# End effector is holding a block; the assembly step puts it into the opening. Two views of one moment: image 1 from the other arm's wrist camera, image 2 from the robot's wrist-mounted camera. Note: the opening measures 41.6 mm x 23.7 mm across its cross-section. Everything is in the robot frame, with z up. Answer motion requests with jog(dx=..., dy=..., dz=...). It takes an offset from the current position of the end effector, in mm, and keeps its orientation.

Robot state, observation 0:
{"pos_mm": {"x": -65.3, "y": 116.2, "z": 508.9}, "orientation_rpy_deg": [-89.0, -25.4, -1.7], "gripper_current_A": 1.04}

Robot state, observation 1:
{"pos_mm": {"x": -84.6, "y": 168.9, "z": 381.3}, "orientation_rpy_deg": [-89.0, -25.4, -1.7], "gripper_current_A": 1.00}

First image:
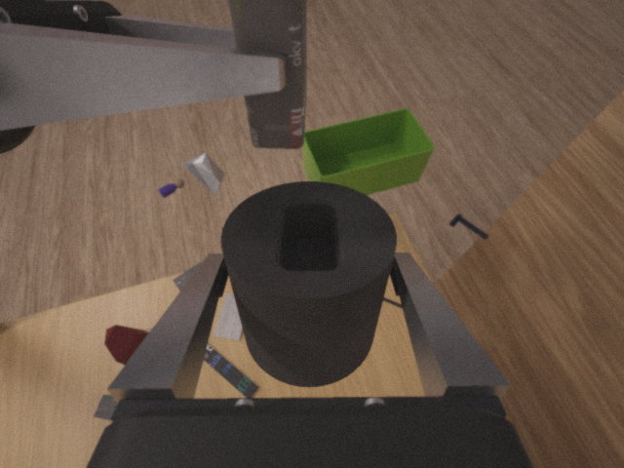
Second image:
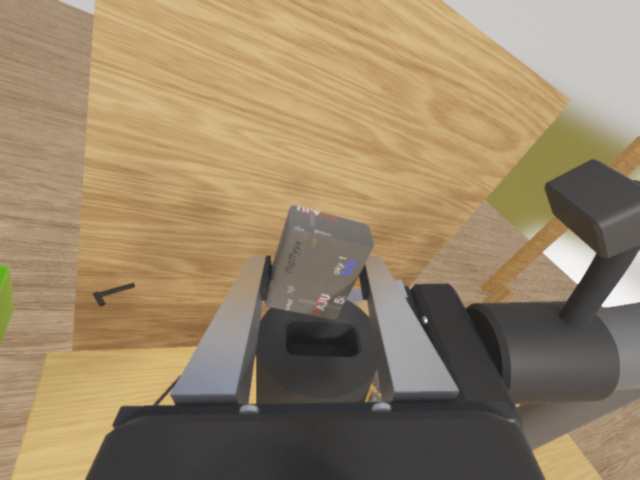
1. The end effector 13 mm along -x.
jog(dx=-13.0, dy=0.0, dz=0.0)
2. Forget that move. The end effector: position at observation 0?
{"x": -65.3, "y": 116.2, "z": 508.9}
